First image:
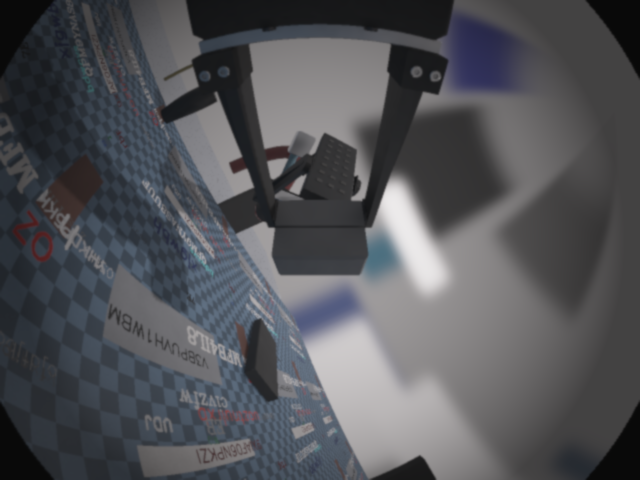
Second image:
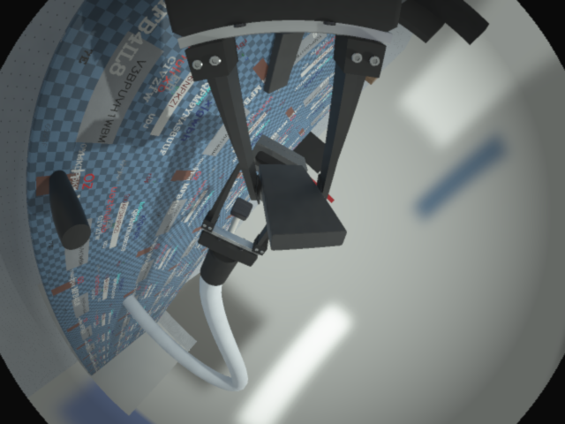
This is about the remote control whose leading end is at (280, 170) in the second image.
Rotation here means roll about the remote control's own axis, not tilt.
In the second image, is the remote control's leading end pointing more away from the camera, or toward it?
away

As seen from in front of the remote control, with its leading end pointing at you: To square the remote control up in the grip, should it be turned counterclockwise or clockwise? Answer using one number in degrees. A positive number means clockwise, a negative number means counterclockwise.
7.0

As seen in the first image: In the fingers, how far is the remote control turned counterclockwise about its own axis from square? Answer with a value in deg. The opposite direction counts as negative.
7.0

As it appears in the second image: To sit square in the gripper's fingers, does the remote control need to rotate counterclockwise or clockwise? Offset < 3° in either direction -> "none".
counterclockwise
